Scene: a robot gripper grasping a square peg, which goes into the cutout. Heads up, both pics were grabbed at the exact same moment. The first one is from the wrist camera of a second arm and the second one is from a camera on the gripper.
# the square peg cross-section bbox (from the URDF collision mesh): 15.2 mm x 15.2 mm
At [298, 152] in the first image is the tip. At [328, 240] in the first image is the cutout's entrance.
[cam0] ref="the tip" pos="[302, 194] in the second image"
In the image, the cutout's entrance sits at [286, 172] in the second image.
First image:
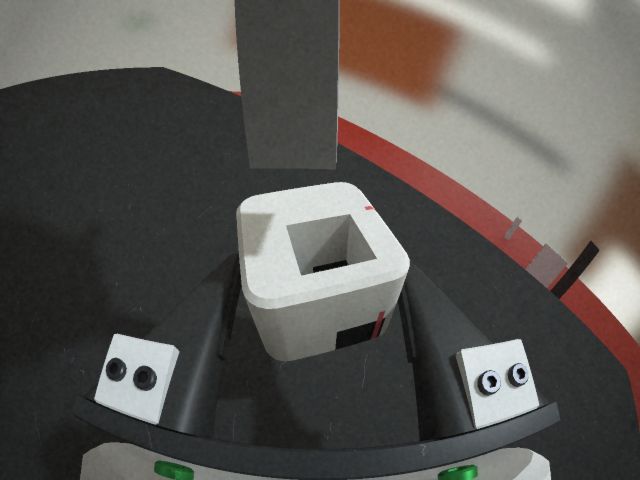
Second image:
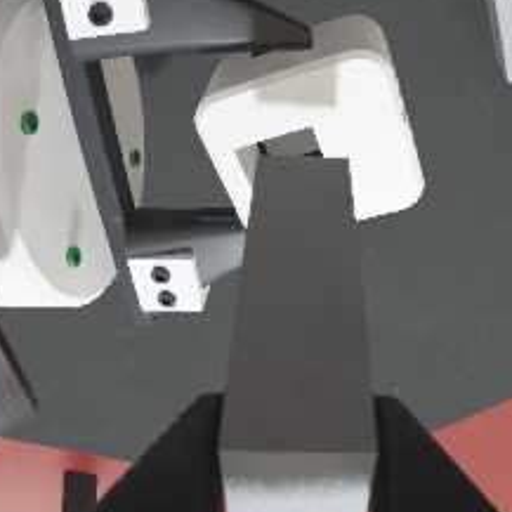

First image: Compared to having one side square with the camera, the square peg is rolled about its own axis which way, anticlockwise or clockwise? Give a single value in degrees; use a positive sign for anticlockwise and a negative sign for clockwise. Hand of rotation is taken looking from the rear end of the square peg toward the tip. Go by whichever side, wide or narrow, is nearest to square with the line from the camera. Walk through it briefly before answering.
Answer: Across its tip, its midline runs from [261, 153] to [336, 153]
Square to the camera, that would run from [260, 155] to [336, 151]
So it's rolled about 9° clockwise
Answer: -9
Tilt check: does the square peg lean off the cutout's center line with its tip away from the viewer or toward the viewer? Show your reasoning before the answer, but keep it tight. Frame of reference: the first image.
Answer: If it were straight, the square peg would be seen about 67° from end-on
It's seen about 69° from end-on
Its rear end leans 69 - 67 = 2° away from the viewer, so its tip points toward the viewer
Answer: toward
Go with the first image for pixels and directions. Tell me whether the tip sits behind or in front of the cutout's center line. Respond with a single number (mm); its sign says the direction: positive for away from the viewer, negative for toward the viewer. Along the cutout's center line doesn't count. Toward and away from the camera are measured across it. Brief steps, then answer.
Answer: The first image: tip at [298, 152], cutout at [328, 240]
The second image: tip at [302, 194], cutout at [286, 172]
Let g be the gap along the axis, d the offset away from the first image's camera, and s the offset to the right in the first image
s ≈ -6.0 mm
In the first image it looks 17.3 mm out along the axis: 0.74 g + 0.67 d + 0.04 s = 17.3
In the second image it looks 3.2 mm across the axis (right is positive): 0.98 d + 0.22 s = 3.2
Solving: g = 19.5 mm, d = 4.6 mm
Answer: 4.6
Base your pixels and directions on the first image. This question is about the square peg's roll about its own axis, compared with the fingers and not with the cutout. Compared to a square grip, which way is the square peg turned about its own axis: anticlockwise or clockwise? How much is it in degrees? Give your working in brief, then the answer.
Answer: Across its tip, its midline runs from [261, 153] to [336, 153]
Square in the fingers, that would run from [261, 153] to [336, 153]
So it's rolled about 0°
Answer: 0°
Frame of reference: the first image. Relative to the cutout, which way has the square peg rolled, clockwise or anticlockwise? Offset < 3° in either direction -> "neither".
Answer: clockwise
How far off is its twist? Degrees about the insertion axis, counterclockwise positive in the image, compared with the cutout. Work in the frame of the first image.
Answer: -20
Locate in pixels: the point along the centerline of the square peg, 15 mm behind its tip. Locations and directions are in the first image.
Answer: [295, 77]
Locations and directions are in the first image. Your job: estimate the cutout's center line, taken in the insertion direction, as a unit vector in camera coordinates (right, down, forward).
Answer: [0.01, 0.74, 0.67]
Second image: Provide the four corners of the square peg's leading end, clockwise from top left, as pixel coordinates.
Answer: [257, 155], [349, 157], [344, 232], [259, 230]
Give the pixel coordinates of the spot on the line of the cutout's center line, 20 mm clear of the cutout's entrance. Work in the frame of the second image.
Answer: [279, 226]
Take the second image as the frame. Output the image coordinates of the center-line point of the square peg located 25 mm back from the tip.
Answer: [300, 286]
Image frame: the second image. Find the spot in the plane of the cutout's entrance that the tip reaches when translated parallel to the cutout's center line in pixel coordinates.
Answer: [306, 144]
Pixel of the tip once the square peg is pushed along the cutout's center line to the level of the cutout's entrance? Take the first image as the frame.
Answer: [302, 228]
